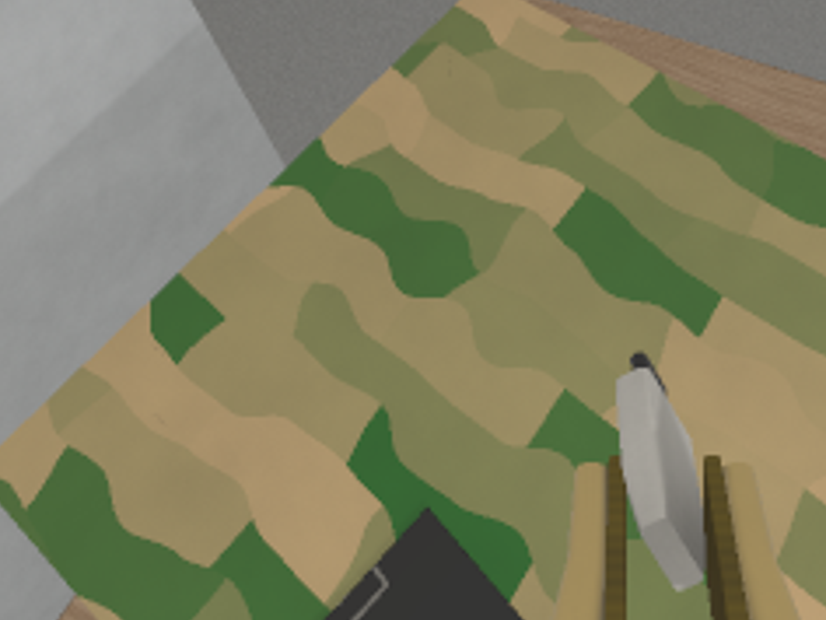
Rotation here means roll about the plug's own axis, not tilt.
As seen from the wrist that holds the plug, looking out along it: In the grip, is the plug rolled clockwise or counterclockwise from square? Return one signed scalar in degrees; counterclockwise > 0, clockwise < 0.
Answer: +27
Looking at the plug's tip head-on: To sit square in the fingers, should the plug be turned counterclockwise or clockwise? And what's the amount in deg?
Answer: 27 degrees counterclockwise
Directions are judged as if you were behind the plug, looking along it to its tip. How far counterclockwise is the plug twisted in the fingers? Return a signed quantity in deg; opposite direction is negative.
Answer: +27
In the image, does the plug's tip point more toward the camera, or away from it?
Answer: Away
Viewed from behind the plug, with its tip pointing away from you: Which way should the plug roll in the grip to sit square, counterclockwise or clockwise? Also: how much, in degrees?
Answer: 27 degrees clockwise
